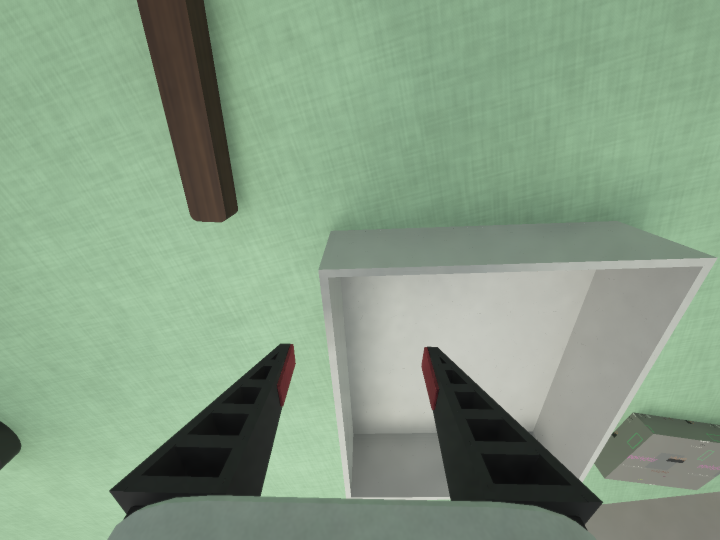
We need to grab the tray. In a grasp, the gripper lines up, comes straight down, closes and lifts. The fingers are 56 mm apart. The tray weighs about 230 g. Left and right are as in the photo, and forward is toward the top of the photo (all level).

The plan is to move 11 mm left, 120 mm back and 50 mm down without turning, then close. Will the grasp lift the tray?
Yes.
